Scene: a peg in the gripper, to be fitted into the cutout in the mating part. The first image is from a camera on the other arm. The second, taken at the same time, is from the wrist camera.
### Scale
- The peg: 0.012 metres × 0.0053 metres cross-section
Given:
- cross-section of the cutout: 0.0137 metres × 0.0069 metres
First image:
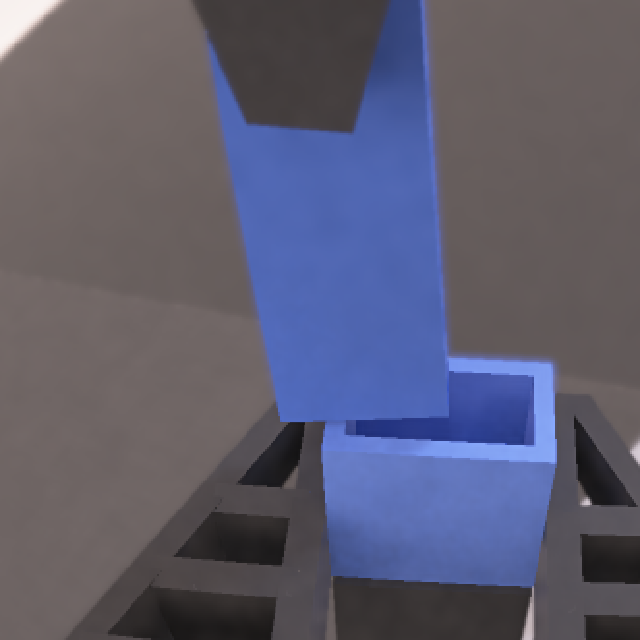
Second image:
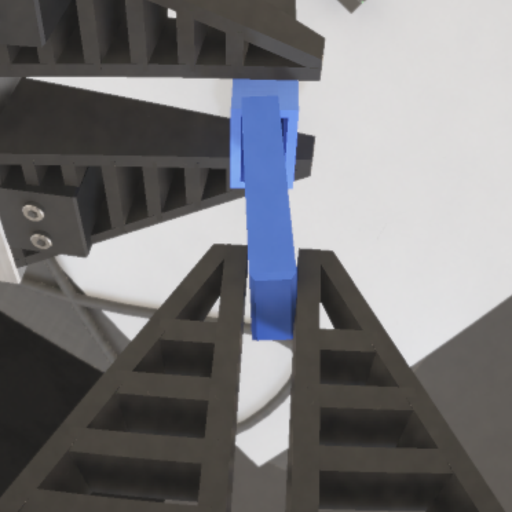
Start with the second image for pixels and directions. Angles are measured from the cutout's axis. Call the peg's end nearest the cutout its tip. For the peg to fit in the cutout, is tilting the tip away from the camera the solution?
No
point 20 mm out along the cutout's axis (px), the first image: (453, 187)
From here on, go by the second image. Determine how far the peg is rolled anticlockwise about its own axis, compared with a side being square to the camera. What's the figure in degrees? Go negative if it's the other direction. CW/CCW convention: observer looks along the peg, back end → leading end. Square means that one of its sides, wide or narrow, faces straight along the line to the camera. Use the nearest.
-2
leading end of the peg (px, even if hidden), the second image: (260, 127)
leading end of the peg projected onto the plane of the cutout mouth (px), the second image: (260, 124)
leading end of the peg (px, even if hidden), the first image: (367, 399)
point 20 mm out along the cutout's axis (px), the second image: (261, 253)
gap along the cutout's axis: 0.8 mm
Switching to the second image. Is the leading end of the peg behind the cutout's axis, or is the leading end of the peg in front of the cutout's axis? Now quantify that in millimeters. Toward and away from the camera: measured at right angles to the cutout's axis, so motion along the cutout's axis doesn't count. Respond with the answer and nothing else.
in front, 5.5 mm
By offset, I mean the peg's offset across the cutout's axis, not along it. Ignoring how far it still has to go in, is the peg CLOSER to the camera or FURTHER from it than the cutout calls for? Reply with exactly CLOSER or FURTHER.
CLOSER
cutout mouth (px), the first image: (441, 404)
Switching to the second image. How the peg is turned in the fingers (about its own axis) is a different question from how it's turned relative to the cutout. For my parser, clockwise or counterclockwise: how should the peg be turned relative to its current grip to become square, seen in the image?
clockwise
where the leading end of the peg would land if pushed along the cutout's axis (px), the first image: (367, 406)
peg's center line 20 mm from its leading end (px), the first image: (336, 167)
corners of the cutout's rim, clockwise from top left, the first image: (353, 365), (533, 375), (534, 445), (344, 435)
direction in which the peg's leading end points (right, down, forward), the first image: [0.04, 0.77, 0.63]
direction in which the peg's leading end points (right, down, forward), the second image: [-0.07, -0.67, 0.74]
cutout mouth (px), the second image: (263, 150)
